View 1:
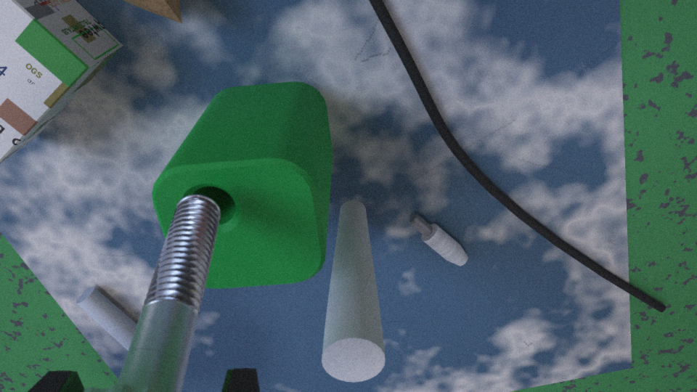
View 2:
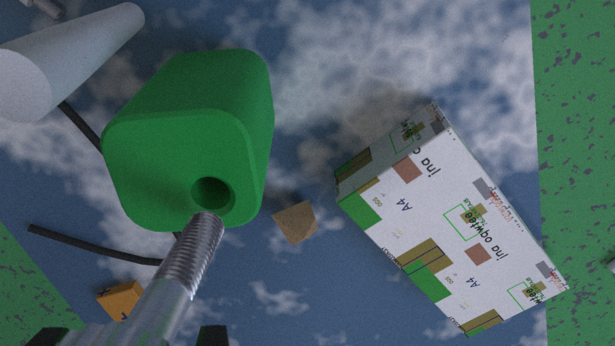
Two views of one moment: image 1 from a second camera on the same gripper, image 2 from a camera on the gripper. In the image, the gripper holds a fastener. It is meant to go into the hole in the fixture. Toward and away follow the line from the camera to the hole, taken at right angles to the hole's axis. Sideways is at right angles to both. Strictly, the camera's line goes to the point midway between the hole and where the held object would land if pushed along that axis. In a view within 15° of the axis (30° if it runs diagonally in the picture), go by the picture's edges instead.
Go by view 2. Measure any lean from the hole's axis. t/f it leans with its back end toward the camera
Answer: true
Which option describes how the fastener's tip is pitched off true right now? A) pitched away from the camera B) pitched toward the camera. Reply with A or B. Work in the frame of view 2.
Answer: A
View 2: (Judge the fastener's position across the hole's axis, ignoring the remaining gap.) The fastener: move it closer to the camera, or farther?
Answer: Closer
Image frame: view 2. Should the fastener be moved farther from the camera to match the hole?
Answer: No
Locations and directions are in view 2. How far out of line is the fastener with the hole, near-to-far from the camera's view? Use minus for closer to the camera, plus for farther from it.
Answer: +4.8 mm
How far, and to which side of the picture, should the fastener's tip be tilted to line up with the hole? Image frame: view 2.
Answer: 6° to the left
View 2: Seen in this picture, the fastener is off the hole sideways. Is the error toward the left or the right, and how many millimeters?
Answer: Toward the right, 2.3 mm
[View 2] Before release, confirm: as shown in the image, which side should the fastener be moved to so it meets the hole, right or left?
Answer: Left
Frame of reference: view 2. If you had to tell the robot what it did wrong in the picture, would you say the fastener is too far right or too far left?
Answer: I'd say it's too far right.
